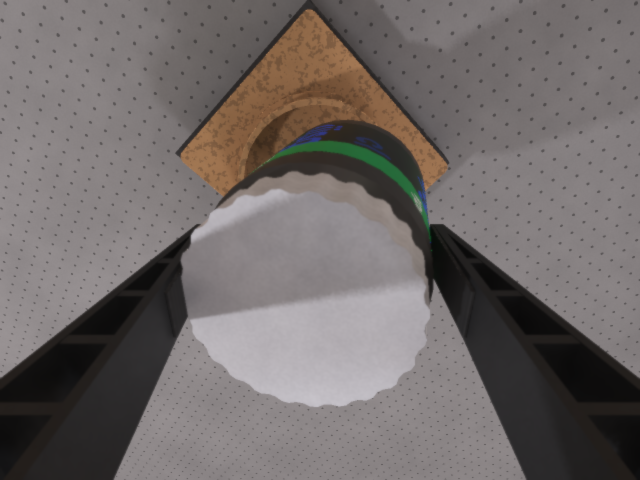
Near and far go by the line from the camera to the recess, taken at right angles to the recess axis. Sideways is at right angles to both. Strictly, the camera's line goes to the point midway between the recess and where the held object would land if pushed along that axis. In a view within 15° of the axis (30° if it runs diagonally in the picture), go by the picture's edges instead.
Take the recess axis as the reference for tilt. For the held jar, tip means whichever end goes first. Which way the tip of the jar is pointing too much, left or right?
It points too much to the right.
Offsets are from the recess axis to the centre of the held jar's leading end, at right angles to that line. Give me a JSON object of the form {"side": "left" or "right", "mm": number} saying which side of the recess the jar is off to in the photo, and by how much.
{"side": "right", "mm": 8.7}
